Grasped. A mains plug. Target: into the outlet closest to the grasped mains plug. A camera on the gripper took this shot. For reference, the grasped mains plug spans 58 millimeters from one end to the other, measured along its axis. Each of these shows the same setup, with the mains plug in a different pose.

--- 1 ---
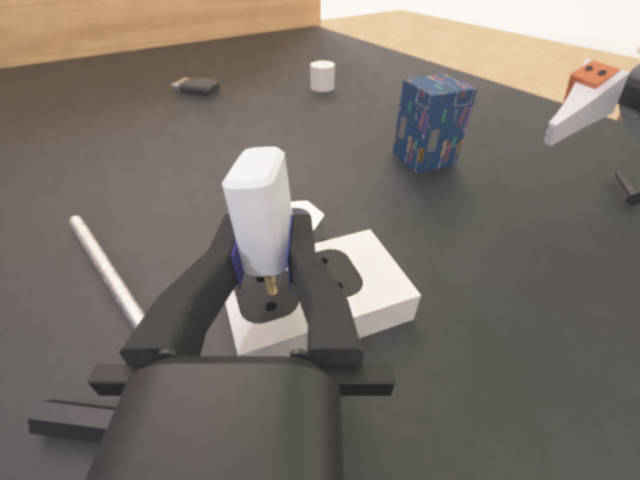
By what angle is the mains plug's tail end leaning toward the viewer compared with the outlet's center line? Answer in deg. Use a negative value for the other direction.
-8
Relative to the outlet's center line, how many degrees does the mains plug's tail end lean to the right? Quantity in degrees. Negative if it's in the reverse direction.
-2
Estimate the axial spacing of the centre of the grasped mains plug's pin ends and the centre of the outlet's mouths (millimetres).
8.7

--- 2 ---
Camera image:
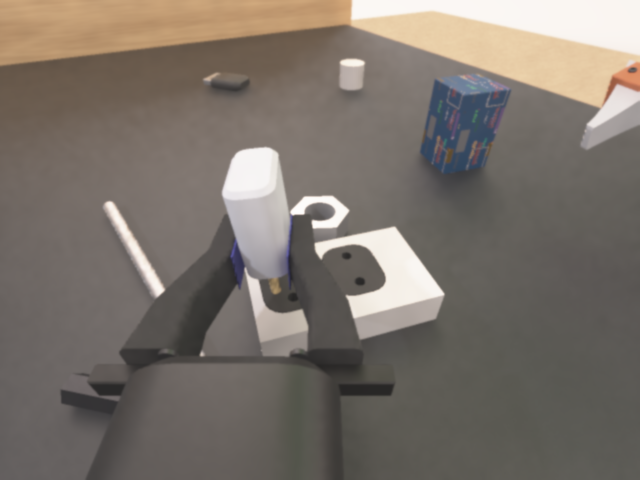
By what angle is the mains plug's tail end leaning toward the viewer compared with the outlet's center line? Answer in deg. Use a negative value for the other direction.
-2
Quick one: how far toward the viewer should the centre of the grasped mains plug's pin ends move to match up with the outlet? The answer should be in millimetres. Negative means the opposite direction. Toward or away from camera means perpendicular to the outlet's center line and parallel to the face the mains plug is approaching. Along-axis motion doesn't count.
-0.8
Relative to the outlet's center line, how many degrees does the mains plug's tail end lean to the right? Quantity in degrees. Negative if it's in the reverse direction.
-5
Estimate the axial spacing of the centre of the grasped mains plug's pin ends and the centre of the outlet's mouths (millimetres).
6.5
